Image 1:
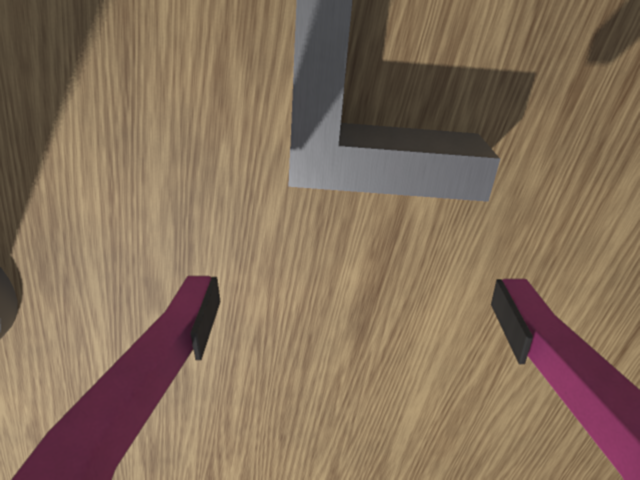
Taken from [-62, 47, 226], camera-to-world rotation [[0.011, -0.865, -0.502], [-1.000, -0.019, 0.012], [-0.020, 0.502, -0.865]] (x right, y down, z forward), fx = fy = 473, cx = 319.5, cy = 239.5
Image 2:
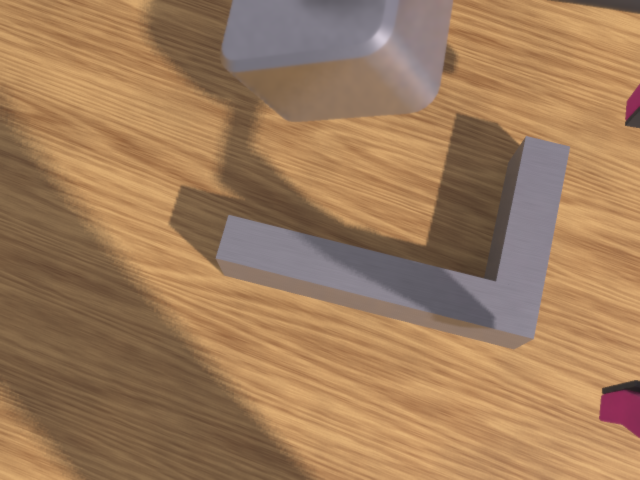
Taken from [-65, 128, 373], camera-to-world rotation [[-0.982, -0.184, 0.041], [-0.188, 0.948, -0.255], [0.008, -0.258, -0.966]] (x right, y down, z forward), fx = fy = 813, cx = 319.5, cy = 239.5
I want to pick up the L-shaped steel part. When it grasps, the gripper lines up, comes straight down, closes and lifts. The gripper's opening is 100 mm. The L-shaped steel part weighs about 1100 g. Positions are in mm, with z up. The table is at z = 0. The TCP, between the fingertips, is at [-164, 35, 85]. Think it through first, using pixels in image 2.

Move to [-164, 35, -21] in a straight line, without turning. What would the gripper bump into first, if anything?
Path of the gripper's tip: [629, 254] to [548, 306]
Height above the table: 85 mm to -21 mm
After 85 mm, a finger hits the table at [560, 192].
Answer: The table
